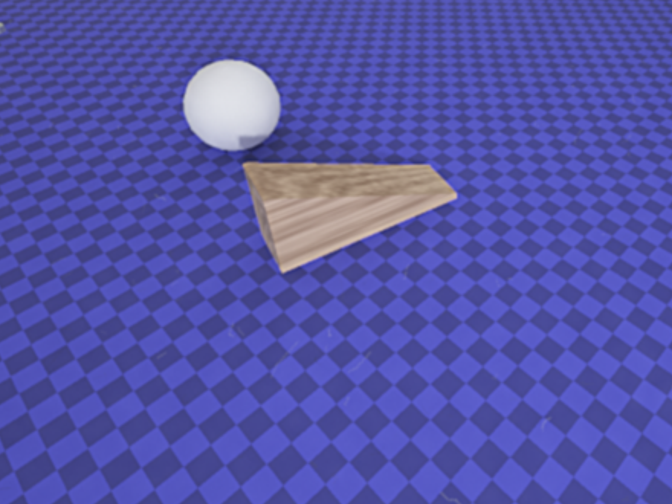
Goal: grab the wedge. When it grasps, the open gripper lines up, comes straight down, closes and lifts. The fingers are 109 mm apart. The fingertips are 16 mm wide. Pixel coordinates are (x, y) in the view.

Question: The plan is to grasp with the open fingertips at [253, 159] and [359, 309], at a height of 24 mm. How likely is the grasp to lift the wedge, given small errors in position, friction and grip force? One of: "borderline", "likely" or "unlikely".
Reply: likely
